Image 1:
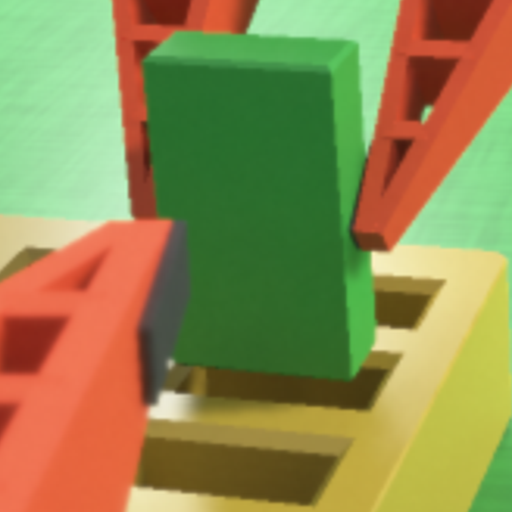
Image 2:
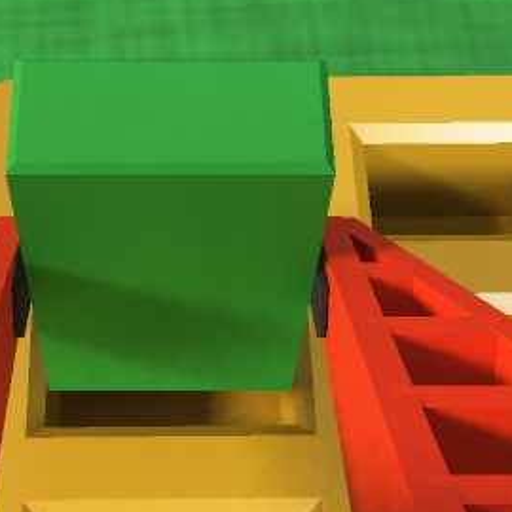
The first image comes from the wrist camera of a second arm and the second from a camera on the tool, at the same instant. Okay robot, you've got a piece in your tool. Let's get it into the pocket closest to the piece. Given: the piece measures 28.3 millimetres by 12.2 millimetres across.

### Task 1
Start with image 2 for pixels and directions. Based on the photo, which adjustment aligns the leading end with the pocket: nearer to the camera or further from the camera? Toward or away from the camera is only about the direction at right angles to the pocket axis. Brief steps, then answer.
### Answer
Image 2: leading end at (170, 345), pocket at (170, 364)
Image 1: leading end at (275, 356), pocket at (279, 371)
Let g be the gap along the axis, d the offset away from image 2's camera, and s the offset to the right in image 2
s ≈ 0.0 mm
In image 2 it looks 2.2 mm out along the axis: 0.4 g + 0.92 d = 2.2
In image 1 it looks 2.4 mm out along the axis: 0.88 g - 0.44 d + 0.18 s = 2.4
Solving: g = 3.2 mm, d = 1.0 mm
=> Nearer

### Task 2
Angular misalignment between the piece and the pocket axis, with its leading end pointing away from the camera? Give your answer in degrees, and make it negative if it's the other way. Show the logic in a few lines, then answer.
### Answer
Leading end at (170, 345)
30 mm back along its center line: (170, 222)
If it were straight, that would be at (170, 222)
The difference has a component of 0.0 px nearer to the camera
At about 8.68 px/mm, that's 0.0 / 8.68 = 0.0 mm
Its back end leans asin(0.0 / 30) = 0° that way
=> 0

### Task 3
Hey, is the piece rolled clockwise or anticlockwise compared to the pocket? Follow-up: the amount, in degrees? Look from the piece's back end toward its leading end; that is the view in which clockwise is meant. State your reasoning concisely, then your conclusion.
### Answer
Across its leading end, its midline runs from (59, 345) to (281, 345)
Matched to the pocket, that would run from (59, 346) to (281, 344)
So it's rolled about 1° clockwise
=> 1° clockwise
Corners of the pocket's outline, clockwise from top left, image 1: (203, 341), (388, 357), (361, 403), (168, 385)
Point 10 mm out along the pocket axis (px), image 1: (274, 313)
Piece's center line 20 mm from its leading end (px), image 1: (265, 237)
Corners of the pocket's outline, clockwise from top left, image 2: (47, 311), (291, 309), (298, 419), (43, 421)
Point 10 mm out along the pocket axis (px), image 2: (170, 329)
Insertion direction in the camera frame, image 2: [0.00, 0.54, 0.84]
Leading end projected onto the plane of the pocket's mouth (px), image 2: (170, 356)
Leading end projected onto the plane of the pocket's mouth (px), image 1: (277, 374)

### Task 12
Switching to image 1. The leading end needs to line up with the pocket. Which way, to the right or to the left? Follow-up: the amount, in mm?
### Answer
0.4 mm right
